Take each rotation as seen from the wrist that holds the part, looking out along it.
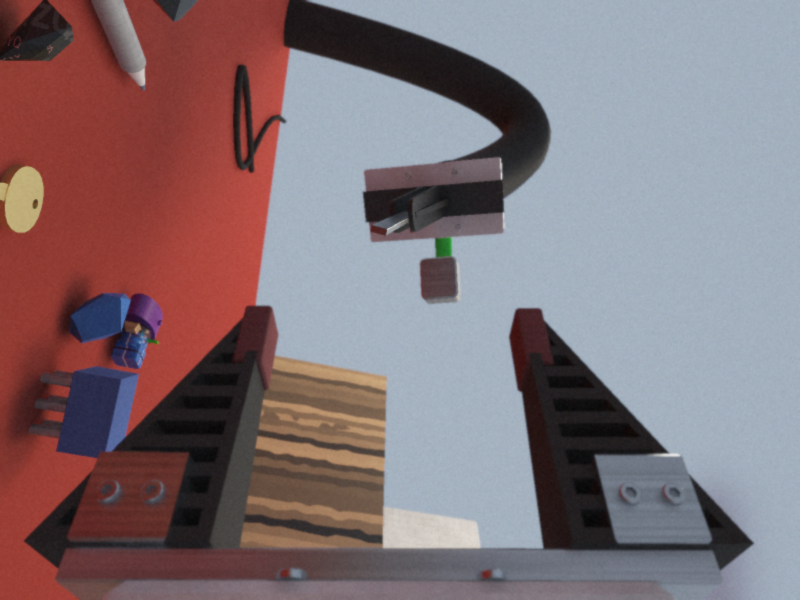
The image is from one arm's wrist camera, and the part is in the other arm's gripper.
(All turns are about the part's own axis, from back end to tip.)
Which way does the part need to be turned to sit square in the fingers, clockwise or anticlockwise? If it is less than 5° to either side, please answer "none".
clockwise
